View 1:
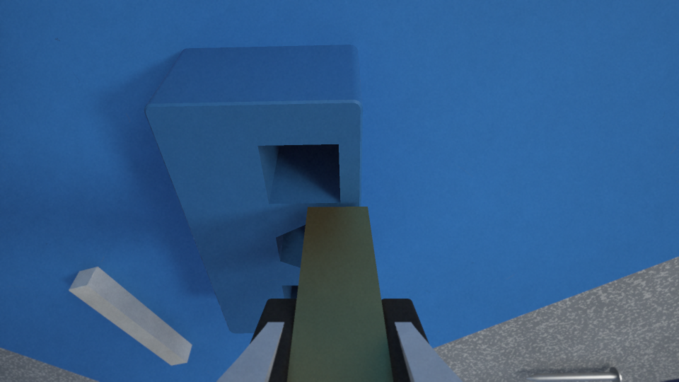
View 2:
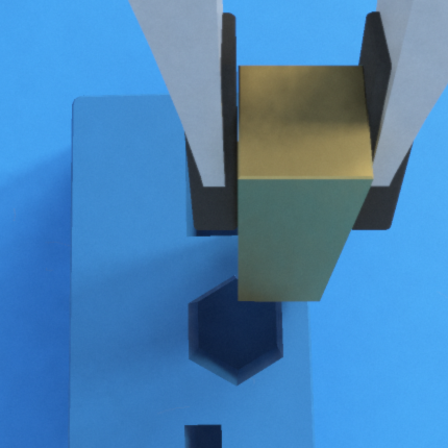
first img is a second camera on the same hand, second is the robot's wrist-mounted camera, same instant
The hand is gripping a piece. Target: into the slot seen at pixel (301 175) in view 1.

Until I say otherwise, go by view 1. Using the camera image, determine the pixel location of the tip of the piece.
[337, 231]

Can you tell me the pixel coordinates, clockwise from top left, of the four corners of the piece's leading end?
[307, 206], [367, 206], [366, 255], [309, 255]

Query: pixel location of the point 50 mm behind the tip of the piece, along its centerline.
[339, 347]

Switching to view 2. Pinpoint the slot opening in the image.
[232, 189]

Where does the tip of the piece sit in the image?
[278, 262]

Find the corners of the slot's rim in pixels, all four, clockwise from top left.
[185, 145], [277, 142], [280, 234], [186, 236]

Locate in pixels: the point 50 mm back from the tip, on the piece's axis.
[292, 178]

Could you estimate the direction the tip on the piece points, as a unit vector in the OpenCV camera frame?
[0.01, 0.40, 0.92]

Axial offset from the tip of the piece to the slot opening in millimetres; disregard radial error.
6 mm

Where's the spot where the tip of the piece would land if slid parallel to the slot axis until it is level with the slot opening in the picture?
[276, 263]

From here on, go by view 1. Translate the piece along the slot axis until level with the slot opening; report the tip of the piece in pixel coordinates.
[337, 218]

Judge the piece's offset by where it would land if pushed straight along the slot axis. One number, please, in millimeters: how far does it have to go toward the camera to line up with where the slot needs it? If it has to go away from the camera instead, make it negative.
+19 mm

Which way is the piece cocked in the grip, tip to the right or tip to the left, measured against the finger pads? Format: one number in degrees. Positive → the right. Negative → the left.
-1

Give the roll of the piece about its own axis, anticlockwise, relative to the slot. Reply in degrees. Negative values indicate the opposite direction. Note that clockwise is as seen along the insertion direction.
-1

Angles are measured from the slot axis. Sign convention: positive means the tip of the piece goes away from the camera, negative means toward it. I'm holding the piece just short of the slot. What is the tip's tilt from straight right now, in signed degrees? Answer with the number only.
15

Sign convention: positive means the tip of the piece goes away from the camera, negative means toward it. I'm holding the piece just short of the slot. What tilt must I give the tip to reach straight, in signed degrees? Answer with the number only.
-15

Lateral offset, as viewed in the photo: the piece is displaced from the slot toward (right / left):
Right

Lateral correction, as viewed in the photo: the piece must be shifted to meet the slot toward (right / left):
Left
